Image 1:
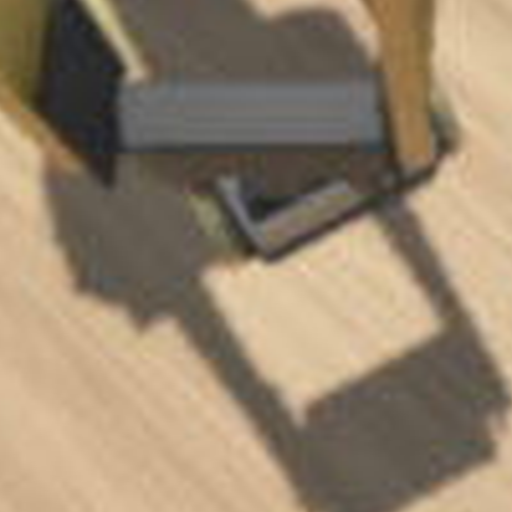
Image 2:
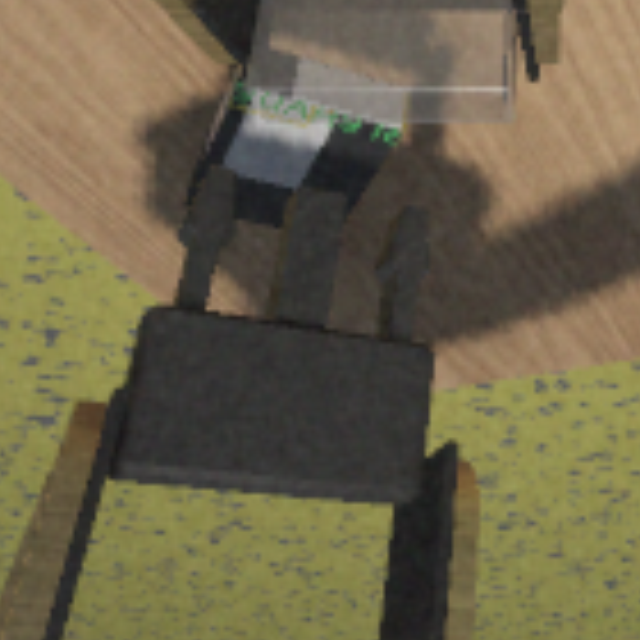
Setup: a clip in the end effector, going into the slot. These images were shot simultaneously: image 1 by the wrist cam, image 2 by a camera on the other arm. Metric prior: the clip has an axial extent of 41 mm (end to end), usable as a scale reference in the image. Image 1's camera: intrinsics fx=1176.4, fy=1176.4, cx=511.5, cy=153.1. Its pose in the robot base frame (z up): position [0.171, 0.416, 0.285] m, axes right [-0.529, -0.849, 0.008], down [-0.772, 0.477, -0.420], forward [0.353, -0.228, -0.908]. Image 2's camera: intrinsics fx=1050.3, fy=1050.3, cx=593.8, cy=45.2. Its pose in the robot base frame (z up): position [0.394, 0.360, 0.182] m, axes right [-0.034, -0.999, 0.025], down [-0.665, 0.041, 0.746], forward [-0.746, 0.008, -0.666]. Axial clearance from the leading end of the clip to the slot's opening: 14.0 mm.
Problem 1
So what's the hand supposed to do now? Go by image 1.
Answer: Swing the clip's rear end 2 deg right, pivoting on its leading end. Roll it 28 deg counterclockwise, as seen from its rear end. Move the clip 6.9 mm right and 5.9 mm up in the image. Then slide it straight in.

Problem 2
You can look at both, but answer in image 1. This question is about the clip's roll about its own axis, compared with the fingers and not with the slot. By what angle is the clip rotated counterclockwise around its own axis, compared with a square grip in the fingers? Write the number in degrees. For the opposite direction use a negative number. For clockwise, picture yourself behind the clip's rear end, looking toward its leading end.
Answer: 0
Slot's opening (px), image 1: (330, 160)
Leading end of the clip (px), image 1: (286, 175)
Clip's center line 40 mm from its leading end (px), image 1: (252, 115)
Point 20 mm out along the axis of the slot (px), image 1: (325, 136)
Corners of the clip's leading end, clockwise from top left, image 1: (194, 155), (378, 152), (378, 195), (193, 198)
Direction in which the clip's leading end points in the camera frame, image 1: [-0.06, 0.24, 0.97]
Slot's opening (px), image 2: (383, 107)
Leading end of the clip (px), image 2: (317, 196)
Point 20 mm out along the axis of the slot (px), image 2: (370, 231)
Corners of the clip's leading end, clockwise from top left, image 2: (211, 164), (428, 209), (411, 225), (200, 183)
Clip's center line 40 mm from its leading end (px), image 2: (268, 482)
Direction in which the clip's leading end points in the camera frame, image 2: [0.02, -0.86, 0.51]
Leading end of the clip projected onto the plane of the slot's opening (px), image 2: (328, 112)
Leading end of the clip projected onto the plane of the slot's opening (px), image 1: (293, 190)
